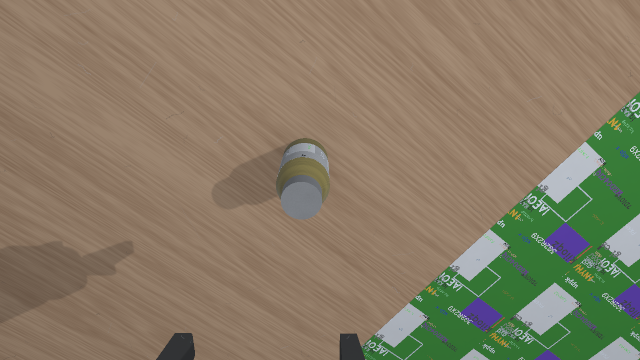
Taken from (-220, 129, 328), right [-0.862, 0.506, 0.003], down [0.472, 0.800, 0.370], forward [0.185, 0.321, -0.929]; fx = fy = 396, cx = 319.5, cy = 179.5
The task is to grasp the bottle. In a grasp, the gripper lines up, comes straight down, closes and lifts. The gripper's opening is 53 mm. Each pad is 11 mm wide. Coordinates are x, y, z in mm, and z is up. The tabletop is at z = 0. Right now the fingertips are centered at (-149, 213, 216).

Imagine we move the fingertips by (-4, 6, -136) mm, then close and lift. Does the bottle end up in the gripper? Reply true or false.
true

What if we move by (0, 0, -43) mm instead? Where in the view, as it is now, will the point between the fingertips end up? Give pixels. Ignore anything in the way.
(277, 274)

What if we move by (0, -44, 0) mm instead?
(192, 253)

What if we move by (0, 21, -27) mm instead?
(300, 329)

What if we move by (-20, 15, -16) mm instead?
(334, 318)

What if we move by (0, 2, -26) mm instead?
(276, 300)
